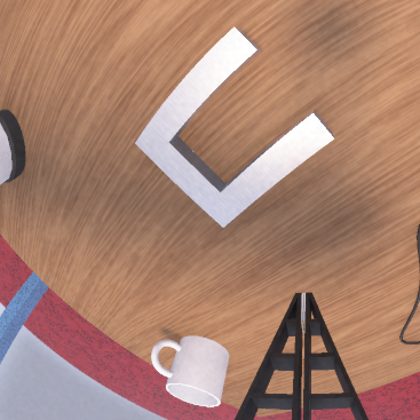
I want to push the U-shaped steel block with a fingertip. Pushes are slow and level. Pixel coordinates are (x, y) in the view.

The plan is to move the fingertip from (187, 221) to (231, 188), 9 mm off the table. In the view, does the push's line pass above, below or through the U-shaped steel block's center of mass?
Below it

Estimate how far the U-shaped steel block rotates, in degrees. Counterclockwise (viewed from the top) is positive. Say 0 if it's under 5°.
18
